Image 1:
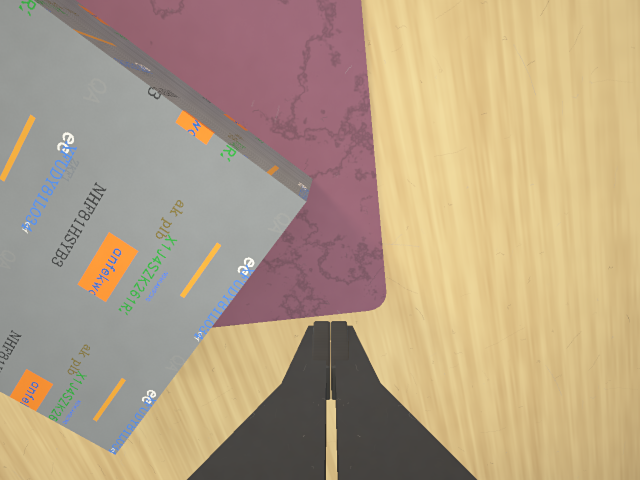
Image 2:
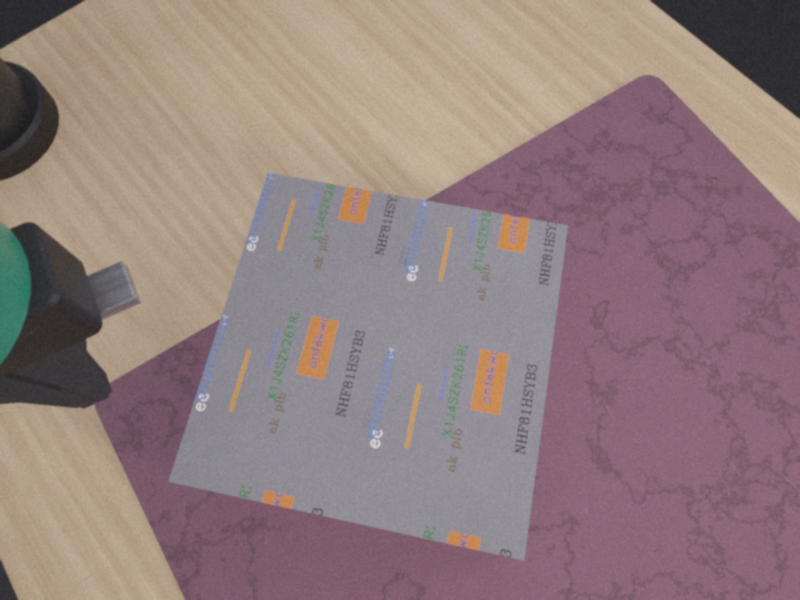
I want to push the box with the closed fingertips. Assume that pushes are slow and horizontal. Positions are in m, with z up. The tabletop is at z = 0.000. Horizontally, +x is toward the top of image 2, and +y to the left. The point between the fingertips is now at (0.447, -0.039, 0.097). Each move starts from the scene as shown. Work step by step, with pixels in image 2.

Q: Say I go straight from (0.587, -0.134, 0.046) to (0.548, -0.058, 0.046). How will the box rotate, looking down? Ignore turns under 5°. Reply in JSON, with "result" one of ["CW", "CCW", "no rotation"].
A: Center of mass: (384, 361)
Path: (325, 179) to (193, 238)
Looking along the push, its line passes 0.115 m right of the center of mass.
Pushing on the right turns it counterclockwise.
Answer: {"result": "CCW"}

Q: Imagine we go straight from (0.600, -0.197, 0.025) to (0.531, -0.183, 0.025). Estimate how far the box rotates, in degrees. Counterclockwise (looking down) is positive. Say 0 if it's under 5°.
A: Center of mass: (384, 361)
Path: (428, 177) to (406, 277)
Looking along the push, its line passes 0.001 m left of the center of mass.
That leaves almost no lever to turn it.
Answer: 0

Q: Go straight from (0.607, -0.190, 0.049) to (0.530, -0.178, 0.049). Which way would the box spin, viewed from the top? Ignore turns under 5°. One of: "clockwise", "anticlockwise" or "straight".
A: Center of mass: (384, 361)
Path: (418, 147) to (398, 262)
The line of the push goes through the center of mass.
That leaves almost no lever to turn it.
Answer: straight

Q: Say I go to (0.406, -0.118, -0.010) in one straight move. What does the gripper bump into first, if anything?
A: Path of the gripper's tip: (92, 391) to (297, 496)
Height above the table: 0.097 m to -0.010 m
After 0.043 m, a finger hits the box at (185, 429).
Answer: The box

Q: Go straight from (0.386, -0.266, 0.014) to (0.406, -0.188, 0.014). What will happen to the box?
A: Center of mass: (384, 361)
Path: (562, 531) to (417, 493)
Looking along the push, its line passes 0.063 m left of the center of mass.
Pushing on the left turns it clockwise.
Answer: It slides, and turns clockwise by about 25° (seen from above).
